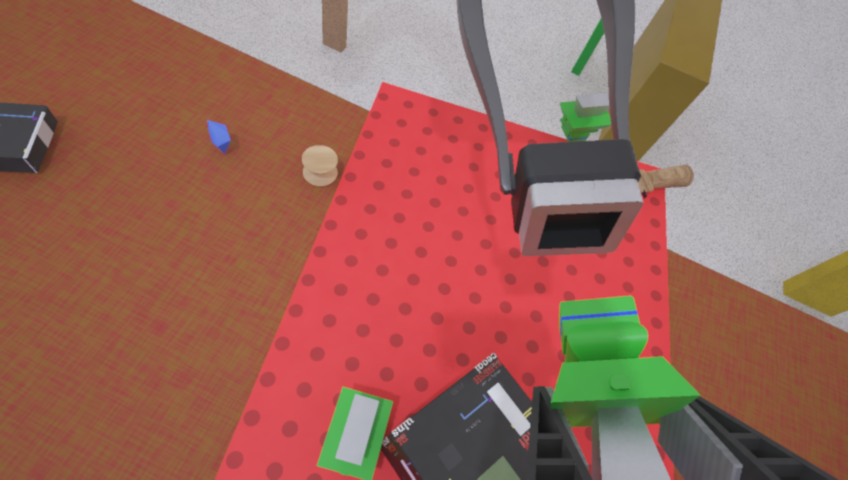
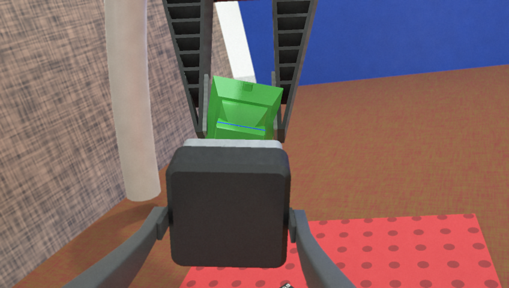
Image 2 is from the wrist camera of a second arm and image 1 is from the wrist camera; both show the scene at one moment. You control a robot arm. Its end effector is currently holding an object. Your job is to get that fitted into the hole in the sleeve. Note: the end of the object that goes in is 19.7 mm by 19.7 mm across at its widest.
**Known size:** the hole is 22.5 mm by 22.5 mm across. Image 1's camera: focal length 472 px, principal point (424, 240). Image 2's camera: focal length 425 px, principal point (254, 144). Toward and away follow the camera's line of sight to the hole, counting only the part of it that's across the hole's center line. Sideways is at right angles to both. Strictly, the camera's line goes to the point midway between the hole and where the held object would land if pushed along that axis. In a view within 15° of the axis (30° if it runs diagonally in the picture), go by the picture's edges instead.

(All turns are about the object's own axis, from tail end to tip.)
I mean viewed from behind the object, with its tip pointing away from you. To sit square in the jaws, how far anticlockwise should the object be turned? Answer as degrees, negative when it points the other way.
-13

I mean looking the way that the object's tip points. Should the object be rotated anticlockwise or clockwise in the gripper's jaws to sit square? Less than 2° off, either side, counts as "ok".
Clockwise
